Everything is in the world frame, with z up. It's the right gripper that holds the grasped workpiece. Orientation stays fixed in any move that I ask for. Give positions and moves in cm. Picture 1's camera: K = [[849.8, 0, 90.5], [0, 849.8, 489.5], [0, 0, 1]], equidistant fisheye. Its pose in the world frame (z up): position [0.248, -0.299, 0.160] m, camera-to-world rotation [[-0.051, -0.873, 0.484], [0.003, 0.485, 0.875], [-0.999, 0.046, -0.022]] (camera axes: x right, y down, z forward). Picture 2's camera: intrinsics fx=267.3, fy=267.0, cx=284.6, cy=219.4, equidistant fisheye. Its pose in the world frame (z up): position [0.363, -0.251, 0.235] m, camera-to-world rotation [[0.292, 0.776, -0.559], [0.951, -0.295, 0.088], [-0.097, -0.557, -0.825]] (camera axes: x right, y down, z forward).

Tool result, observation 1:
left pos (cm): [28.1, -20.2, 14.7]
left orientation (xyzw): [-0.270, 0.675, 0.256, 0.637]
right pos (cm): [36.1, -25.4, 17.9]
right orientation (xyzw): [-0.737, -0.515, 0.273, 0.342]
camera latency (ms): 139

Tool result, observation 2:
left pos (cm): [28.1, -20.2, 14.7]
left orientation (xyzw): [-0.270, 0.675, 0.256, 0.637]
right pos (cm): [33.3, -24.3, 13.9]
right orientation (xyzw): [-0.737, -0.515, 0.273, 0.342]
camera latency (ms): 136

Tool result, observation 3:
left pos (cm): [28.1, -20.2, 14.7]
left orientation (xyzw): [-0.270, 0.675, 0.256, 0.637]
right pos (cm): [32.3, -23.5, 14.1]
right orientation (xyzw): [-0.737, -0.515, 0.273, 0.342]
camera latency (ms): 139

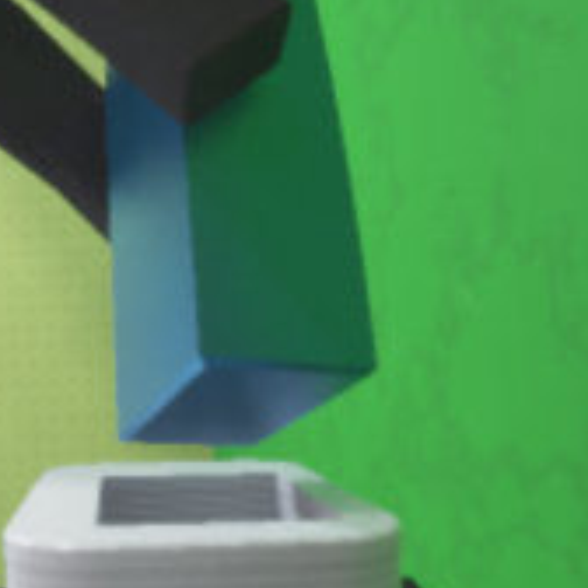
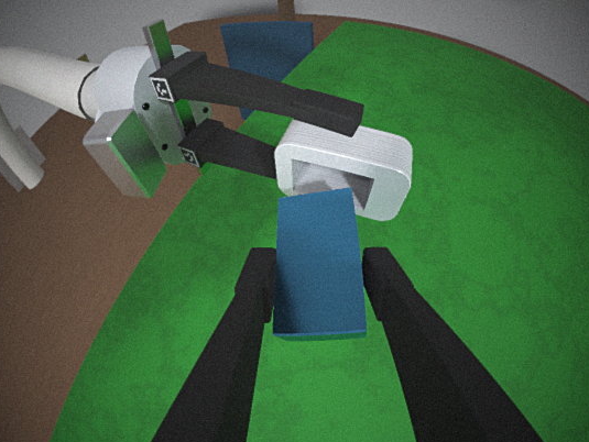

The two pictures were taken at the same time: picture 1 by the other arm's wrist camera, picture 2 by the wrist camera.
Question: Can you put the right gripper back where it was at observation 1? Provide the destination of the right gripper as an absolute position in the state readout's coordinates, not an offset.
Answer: [36.1, -25.4, 17.9]
